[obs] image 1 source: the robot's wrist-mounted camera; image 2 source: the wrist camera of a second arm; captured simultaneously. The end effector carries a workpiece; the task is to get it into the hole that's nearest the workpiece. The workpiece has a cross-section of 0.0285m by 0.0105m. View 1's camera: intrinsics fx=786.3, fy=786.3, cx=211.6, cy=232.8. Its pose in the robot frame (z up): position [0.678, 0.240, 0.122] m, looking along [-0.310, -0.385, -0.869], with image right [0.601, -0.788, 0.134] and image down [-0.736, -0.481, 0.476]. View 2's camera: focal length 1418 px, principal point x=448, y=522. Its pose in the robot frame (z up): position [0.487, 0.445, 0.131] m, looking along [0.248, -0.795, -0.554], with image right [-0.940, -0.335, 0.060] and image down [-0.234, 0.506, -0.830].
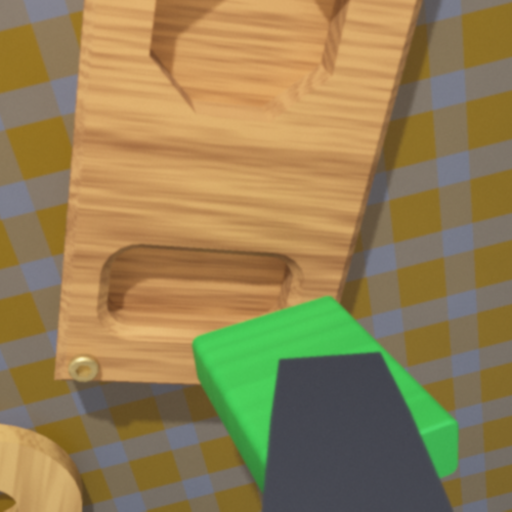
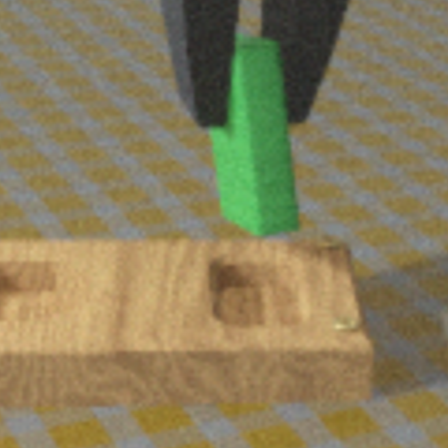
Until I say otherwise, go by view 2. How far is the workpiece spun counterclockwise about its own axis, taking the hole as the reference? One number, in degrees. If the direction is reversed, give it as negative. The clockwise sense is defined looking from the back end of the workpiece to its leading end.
16
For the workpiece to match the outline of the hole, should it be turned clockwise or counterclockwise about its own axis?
clockwise
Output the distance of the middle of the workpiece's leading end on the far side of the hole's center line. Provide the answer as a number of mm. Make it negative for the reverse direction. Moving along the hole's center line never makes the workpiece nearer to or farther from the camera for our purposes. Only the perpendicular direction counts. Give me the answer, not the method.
11.0
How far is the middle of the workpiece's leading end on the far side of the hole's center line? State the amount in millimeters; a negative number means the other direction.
11.0
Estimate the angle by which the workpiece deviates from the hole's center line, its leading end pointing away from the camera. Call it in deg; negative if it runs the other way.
-10
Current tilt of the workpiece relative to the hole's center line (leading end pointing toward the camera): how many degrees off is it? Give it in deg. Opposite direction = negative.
10
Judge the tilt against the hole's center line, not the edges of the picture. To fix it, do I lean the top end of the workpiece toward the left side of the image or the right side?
Right side
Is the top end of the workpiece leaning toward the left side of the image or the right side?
Left side
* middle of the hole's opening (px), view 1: x=201, y=297
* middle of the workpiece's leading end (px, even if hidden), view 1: x=266, y=337
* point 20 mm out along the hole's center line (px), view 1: x=215, y=360
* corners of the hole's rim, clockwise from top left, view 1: x=113, y=251, x=299, y=264, x=281, y=339, x=104, y=330
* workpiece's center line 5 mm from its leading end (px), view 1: x=276, y=351
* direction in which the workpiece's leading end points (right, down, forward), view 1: [-0.32, -0.39, 0.86]
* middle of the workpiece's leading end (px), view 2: x=260, y=223
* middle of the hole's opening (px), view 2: x=259, y=287
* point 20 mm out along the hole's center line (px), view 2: x=257, y=203
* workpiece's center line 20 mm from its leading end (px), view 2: x=249, y=134
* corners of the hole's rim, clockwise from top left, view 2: x=217, y=256, x=293, y=255, x=304, y=322, x=220, y=323
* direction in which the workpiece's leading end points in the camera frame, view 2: [0.07, 0.91, 0.41]
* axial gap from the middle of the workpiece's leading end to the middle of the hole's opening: 11.0 mm
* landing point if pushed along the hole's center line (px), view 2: x=261, y=268
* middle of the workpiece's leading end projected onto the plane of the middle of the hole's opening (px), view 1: x=255, y=304
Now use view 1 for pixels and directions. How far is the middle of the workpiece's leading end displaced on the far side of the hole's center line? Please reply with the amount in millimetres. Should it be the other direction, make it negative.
5.1
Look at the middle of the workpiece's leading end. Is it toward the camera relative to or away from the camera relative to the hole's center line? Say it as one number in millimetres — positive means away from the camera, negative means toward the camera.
5.1
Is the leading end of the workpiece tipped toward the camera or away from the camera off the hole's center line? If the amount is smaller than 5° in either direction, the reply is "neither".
neither
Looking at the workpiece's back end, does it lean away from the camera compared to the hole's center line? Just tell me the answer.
no
